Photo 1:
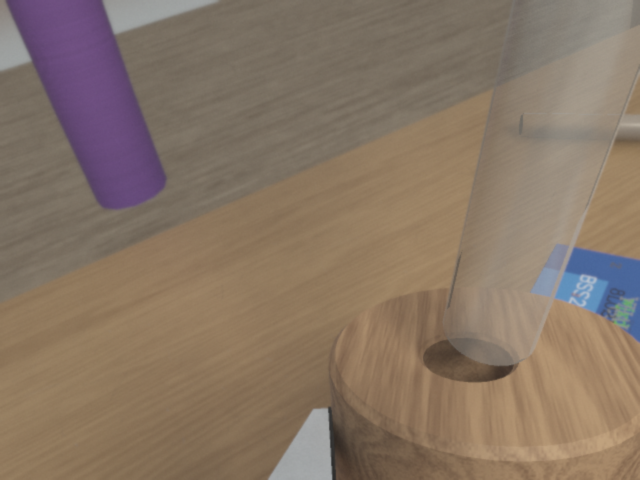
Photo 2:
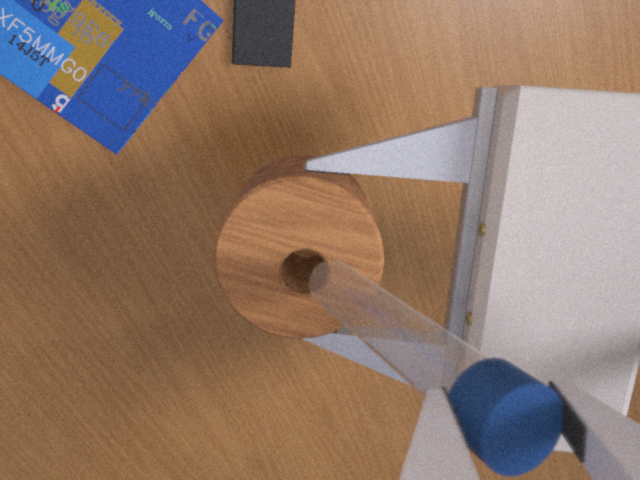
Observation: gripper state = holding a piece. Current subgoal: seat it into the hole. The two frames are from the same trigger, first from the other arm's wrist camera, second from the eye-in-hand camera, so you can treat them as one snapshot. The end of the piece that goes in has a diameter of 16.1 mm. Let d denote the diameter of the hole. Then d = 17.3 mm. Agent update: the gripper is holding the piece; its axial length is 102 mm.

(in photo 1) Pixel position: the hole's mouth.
(467, 355)
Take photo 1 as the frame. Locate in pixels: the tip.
(487, 333)
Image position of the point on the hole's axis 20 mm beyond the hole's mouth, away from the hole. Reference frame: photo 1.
(469, 259)
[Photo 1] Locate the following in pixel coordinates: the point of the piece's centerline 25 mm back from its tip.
(521, 218)
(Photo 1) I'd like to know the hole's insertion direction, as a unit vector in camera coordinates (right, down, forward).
[0.06, 0.94, 0.32]
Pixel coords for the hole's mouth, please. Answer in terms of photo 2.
(304, 272)
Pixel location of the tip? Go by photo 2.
(329, 280)
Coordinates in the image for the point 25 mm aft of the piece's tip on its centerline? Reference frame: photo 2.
(358, 303)
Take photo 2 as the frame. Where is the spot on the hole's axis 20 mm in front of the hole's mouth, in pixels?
(302, 293)
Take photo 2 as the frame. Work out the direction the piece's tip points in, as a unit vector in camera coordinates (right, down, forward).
[-0.35, -0.22, 0.91]
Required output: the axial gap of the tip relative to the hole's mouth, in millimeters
10
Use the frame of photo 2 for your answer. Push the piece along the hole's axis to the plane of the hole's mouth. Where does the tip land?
(329, 271)
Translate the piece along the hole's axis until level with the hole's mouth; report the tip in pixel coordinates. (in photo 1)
(486, 380)
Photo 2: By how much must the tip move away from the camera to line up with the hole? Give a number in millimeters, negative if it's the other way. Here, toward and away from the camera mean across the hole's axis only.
1
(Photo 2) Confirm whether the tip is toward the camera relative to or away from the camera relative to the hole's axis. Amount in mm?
1 mm toward
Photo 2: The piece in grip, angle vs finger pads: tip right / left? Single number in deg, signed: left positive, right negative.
20
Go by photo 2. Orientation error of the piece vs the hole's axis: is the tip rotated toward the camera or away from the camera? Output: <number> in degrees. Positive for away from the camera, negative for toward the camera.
3
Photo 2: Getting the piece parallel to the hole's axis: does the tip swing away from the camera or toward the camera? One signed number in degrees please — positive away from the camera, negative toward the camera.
-3
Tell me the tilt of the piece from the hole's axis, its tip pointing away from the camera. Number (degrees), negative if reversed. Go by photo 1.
18
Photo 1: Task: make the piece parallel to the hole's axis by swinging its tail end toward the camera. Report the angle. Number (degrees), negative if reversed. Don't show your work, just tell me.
-18
